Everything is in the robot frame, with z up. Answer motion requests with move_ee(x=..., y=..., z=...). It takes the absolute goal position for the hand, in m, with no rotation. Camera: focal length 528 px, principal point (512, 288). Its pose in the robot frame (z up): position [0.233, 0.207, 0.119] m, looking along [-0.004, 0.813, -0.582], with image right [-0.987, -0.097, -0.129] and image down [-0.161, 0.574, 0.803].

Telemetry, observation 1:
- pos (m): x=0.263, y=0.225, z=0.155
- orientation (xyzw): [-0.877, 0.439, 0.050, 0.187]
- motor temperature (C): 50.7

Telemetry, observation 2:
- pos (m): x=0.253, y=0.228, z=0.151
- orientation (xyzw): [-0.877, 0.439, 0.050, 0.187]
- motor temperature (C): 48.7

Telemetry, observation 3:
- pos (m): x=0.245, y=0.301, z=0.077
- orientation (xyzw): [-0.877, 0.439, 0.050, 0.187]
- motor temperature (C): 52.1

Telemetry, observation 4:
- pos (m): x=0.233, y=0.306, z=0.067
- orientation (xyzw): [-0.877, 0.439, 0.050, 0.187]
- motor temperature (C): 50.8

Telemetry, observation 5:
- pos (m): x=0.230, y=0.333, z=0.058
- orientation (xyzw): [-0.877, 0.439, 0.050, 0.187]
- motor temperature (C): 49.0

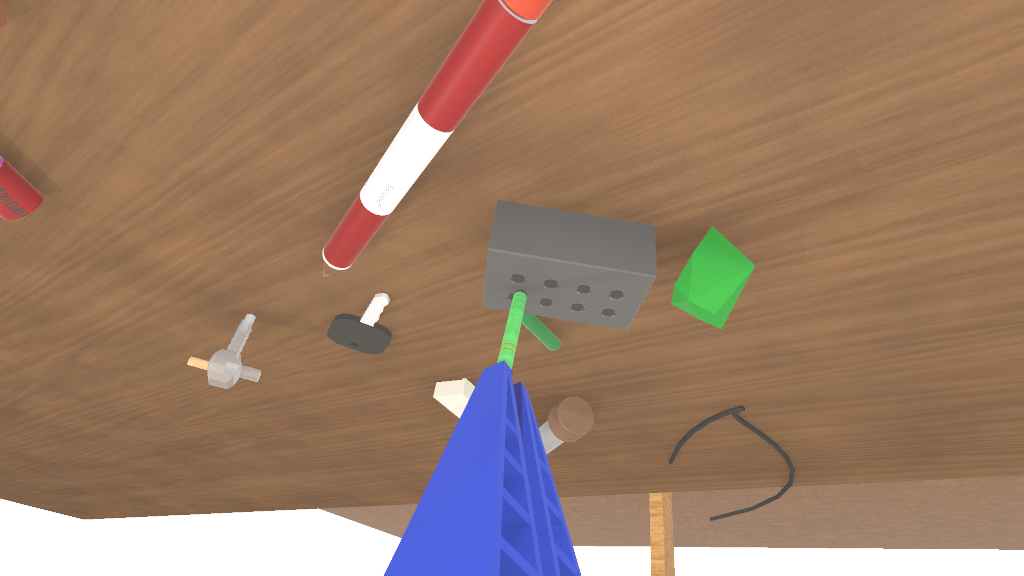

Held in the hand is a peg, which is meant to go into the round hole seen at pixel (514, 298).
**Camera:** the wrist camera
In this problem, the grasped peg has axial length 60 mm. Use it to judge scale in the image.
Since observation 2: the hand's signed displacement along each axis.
x=-0.023, y=0.105, z=-0.093

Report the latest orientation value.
[-0.877, 0.439, 0.050, 0.187]

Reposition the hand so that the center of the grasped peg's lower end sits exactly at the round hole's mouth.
move_ee(x=0.232, y=0.338, z=0.056)
